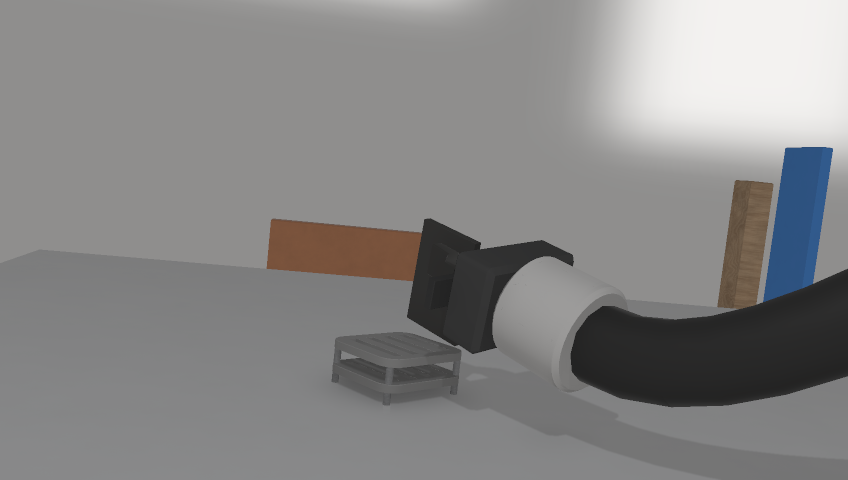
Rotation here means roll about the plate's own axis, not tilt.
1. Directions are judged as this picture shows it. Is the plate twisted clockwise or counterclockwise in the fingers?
counterclockwise
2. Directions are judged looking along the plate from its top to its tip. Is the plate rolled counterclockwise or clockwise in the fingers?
counterclockwise
